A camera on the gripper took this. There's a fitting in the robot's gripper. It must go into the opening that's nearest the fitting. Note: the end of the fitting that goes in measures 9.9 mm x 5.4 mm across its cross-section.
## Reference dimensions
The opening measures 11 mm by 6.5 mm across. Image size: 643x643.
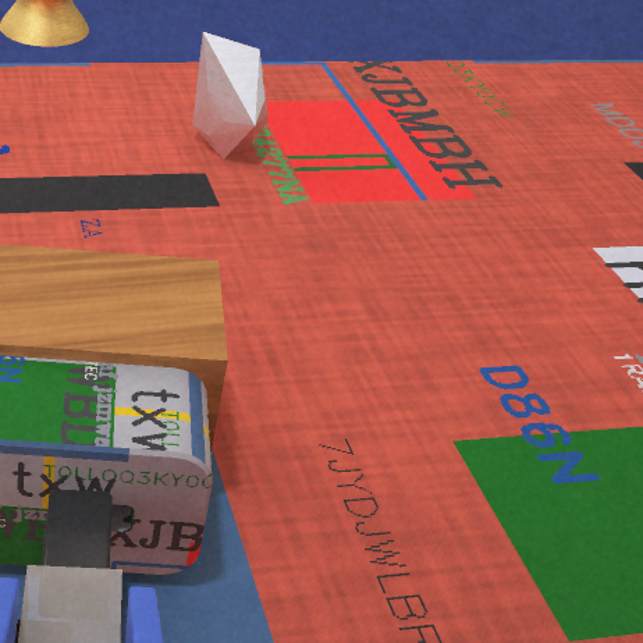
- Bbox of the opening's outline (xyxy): [64, 501, 135, 532]
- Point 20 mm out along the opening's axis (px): (93, 629)
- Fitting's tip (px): (80, 501)
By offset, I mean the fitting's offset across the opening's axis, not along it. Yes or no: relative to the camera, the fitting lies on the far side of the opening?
No
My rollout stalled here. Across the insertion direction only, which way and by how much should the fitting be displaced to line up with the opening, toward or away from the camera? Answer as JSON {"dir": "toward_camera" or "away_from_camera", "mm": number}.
{"dir": "away_from_camera", "mm": 3.7}
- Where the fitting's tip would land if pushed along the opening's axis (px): (80, 500)
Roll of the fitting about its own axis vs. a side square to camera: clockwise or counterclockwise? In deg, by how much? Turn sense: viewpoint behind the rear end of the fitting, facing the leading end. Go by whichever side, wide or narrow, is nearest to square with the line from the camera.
Counterclockwise, 2.0 deg
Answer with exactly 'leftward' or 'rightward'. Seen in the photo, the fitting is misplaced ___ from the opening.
leftward
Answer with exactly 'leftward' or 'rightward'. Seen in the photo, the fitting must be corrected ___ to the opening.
rightward
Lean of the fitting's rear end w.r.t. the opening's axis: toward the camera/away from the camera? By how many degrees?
0.0 deg
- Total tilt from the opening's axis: 0.0 deg
